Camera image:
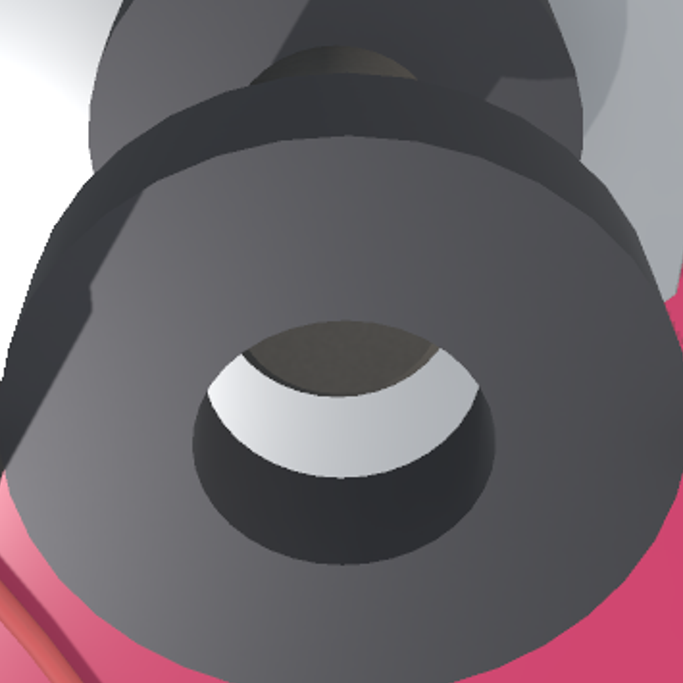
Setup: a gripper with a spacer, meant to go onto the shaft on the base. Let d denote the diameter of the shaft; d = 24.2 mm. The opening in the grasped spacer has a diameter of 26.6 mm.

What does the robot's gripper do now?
It's lined up and straight, so slide it straight on.

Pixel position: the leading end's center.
(342, 366)

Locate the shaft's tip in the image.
(338, 307)

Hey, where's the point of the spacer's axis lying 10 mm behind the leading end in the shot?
(343, 429)

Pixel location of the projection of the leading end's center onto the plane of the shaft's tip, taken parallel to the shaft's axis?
(341, 311)

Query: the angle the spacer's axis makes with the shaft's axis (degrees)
0 degrees
